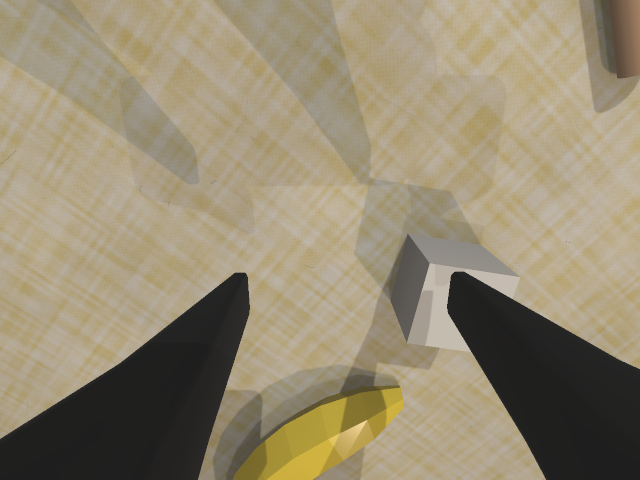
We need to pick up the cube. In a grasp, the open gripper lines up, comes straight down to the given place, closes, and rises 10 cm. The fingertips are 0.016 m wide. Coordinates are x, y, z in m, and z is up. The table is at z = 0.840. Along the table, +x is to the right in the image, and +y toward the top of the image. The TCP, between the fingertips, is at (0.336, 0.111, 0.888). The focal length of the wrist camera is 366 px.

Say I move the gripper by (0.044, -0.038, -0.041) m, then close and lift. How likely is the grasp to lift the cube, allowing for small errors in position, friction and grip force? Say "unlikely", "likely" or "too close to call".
too close to call

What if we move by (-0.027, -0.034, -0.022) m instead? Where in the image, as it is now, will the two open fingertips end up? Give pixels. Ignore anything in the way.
(198, 338) and (358, 338)

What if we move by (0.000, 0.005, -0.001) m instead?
(248, 277) and (449, 276)

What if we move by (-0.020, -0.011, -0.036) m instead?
(218, 277) and (372, 276)

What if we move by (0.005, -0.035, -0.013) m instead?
(271, 356) and (439, 355)

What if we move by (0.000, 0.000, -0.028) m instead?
(260, 260) and (425, 259)

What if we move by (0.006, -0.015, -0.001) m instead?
(269, 328) and (460, 327)
